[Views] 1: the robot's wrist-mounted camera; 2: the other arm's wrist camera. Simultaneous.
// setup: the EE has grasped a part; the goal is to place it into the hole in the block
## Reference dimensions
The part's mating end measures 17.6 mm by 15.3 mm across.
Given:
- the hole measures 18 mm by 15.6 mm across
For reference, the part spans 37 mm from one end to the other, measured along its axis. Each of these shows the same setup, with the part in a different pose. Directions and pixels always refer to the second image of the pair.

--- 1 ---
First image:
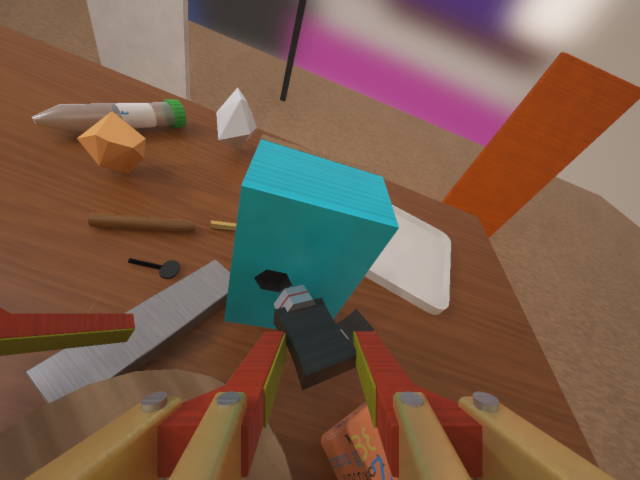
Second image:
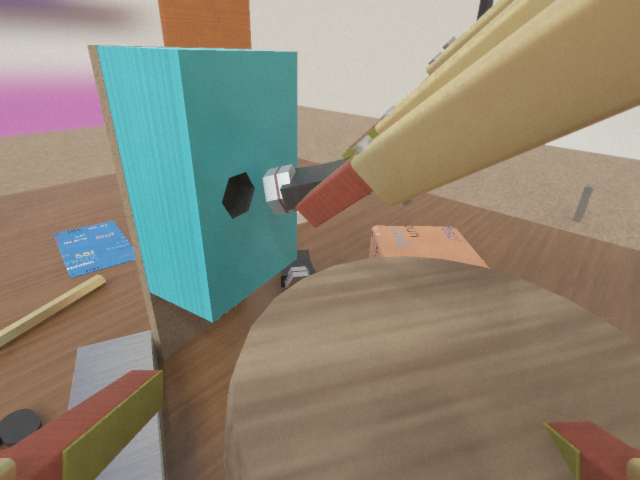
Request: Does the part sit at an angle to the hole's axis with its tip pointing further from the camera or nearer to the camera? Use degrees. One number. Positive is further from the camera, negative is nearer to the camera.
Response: -15
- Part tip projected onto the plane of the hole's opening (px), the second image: [256, 188]
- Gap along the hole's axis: 0.0072 m

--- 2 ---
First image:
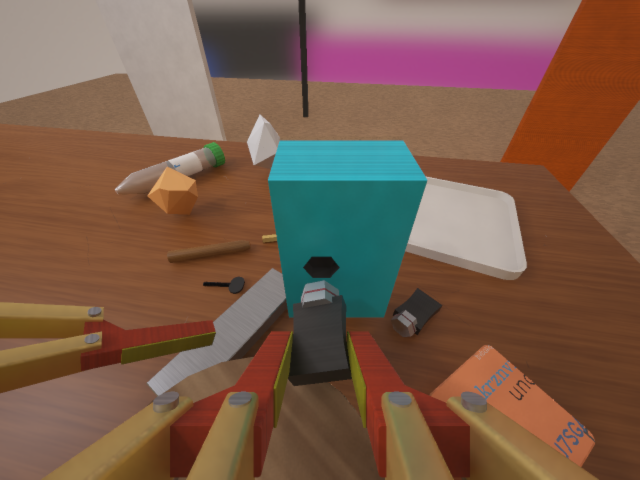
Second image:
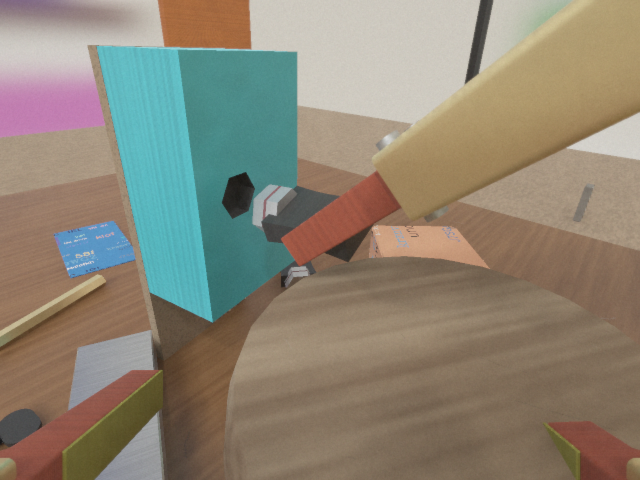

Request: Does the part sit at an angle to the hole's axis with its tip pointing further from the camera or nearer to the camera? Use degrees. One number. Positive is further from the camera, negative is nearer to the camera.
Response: +1
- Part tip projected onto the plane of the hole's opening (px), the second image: [238, 201]
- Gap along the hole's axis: 0.0130 m

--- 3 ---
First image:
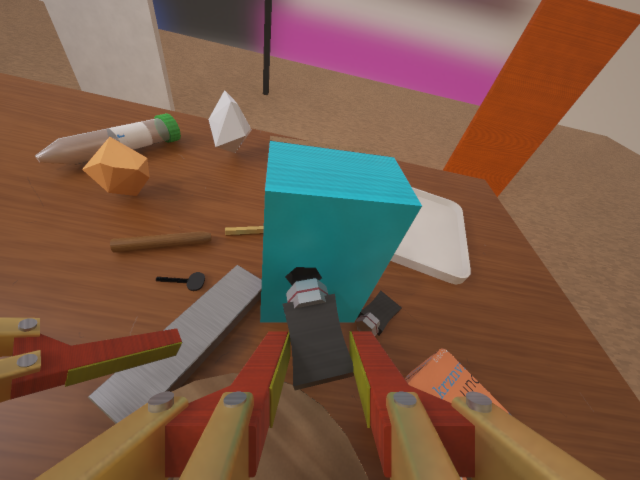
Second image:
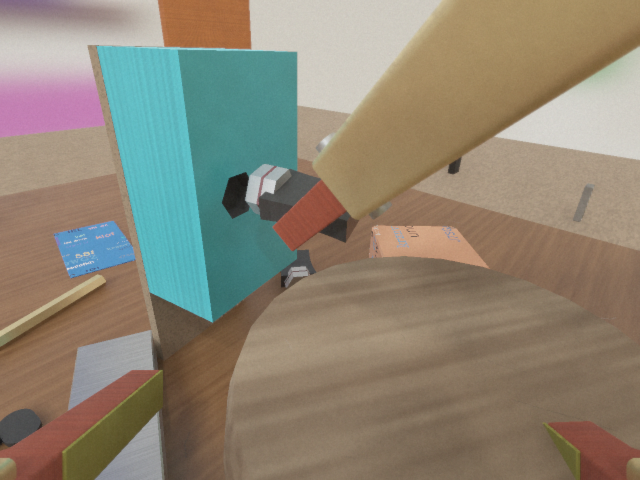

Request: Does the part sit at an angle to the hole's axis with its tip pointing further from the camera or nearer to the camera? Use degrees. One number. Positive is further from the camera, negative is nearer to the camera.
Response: -9
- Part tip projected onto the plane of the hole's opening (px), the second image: [238, 183]
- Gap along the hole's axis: 0.0091 m

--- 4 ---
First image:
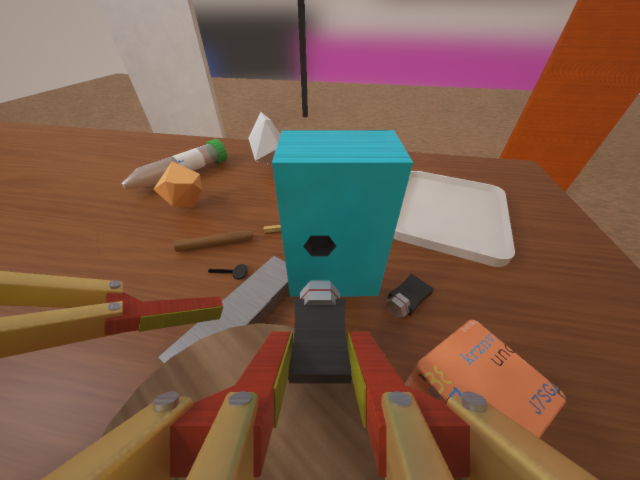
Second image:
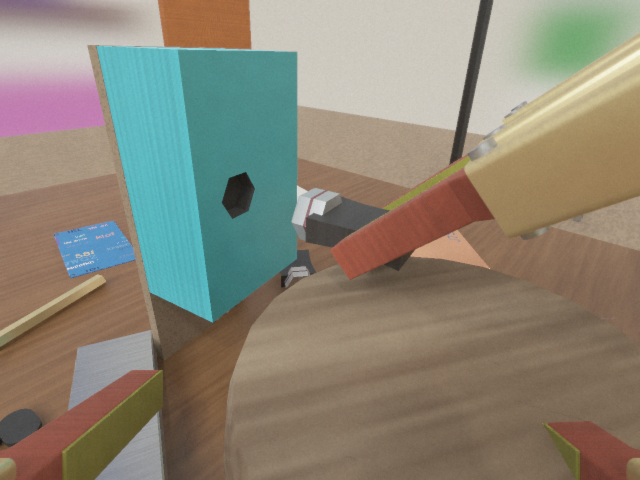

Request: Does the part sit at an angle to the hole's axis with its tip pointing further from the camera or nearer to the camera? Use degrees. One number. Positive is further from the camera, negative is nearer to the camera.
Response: 0
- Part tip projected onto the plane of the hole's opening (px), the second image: [239, 195]
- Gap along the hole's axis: 0.0289 m

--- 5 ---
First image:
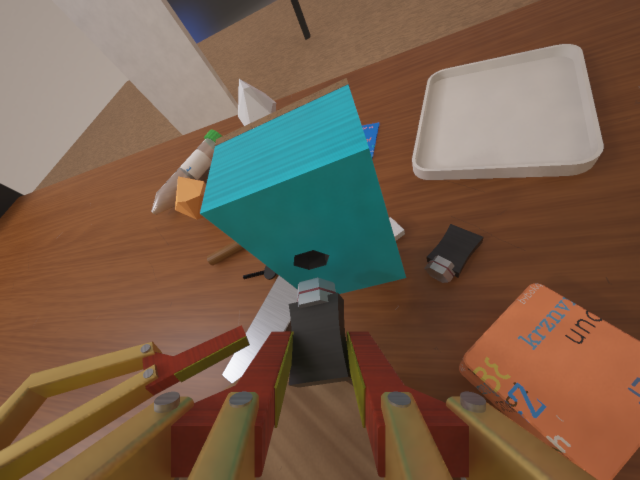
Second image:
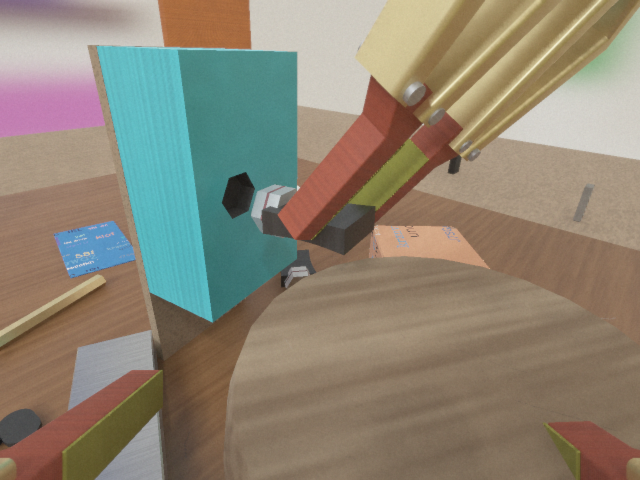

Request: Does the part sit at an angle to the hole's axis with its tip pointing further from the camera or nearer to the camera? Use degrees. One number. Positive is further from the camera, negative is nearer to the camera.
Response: +1
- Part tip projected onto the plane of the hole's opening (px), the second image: [239, 200]
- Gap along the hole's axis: 0.0122 m
